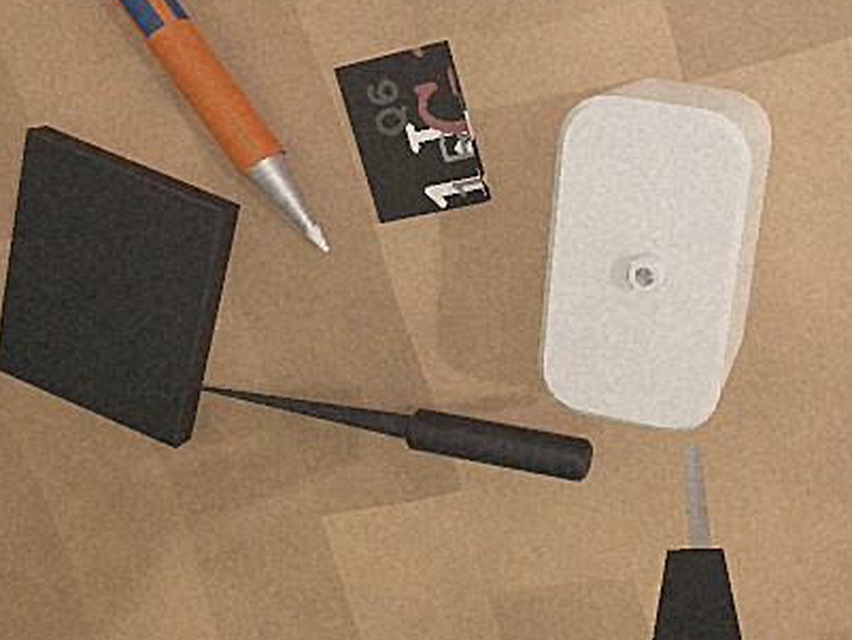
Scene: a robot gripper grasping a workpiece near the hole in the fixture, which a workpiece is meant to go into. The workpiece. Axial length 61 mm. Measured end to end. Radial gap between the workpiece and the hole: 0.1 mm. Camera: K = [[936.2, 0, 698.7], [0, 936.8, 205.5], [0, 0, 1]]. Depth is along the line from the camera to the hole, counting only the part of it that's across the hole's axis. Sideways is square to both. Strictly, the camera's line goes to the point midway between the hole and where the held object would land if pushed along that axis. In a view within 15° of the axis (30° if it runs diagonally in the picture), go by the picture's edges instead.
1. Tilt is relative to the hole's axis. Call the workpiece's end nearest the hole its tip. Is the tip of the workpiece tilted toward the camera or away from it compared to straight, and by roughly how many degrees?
Away from the camera, 10°
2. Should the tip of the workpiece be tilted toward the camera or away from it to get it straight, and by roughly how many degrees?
Toward the camera, 10°
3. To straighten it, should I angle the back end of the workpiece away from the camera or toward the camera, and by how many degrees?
Away from the camera, 10 degrees
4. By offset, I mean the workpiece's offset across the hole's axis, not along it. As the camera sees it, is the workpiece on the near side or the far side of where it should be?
the far side
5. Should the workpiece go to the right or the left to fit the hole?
It should go to the left.
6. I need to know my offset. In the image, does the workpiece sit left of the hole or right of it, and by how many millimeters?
Right of it, 20 mm
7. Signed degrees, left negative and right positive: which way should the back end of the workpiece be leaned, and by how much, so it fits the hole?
-10°
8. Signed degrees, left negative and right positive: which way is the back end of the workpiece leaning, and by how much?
+10°
